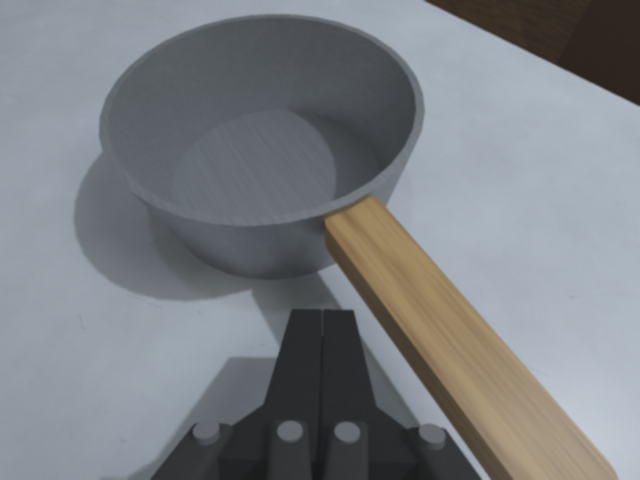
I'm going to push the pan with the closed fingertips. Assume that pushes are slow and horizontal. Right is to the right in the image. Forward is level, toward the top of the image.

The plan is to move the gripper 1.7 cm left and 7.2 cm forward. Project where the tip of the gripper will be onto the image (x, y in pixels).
(281, 166)

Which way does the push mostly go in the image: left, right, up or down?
up

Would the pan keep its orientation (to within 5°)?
Yes
